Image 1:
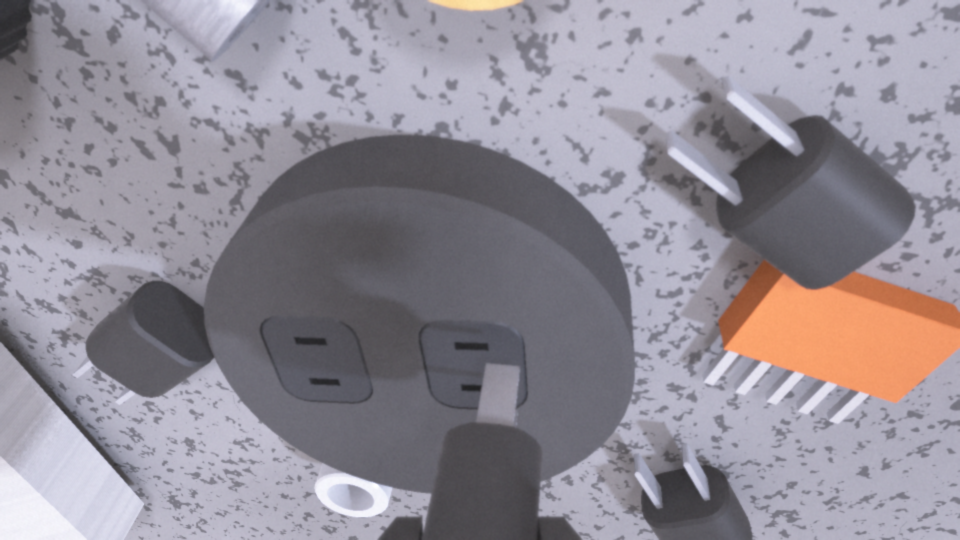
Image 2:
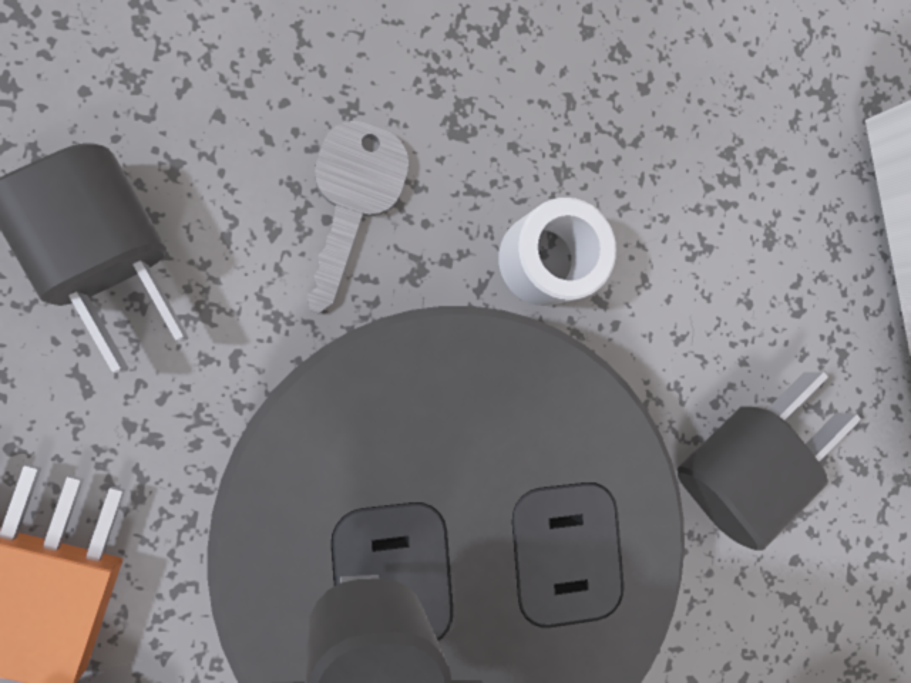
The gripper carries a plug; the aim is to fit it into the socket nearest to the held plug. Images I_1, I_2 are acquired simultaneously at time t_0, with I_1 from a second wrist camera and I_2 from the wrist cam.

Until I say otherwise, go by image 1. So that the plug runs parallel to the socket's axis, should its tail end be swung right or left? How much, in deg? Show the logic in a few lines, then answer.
Tip at (502, 388)
30 mm back along its center line: (482, 531)
If it were straight, that would be at (482, 531)
The difference has a component of 0.0 px left
At about 6.25 px/mm, that's 0.0 / 6.25 = 0.0 mm
Its tail end leans asin(0.0 / 30) = 0° that way
Answer: 0 deg

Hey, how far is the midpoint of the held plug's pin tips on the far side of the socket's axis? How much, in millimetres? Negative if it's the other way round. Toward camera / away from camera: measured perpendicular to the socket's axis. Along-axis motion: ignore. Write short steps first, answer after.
Image 1: tip at (502, 388), socket at (474, 367)
Image 2: tip at (359, 616), socket at (393, 578)
Let g be the gap along the axis, d the offset away from image 1's camera, and s the offset to the right in image 1
s ≈ 6.2 mm
In image 1 it looks 2.9 mm out along the axis: 0.75 g + 0.67 d - 0.02 s = 2.9
In image 2 it looks 3.7 mm out along the axis: 0.31 g - 0.85 d - 0.42 s = 3.7
Solving: g = 8.0 mm, d = -4.5 mm
Answer: -4.5

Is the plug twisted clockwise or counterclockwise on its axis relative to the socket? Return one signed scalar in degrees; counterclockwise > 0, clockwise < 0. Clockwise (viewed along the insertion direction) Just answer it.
-5

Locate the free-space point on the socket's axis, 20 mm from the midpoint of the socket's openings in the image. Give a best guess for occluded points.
(459, 447)

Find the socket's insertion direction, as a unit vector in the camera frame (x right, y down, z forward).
[0.13, -0.63, 0.77]

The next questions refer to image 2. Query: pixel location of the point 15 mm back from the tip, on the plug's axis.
(365, 653)

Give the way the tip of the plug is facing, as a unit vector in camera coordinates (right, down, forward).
[-0.18, 0.03, 0.98]

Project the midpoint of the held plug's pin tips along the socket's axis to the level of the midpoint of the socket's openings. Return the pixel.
(356, 601)

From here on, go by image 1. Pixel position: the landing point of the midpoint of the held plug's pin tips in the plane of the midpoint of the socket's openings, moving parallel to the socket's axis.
(506, 358)

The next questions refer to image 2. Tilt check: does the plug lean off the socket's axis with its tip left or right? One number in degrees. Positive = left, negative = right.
0
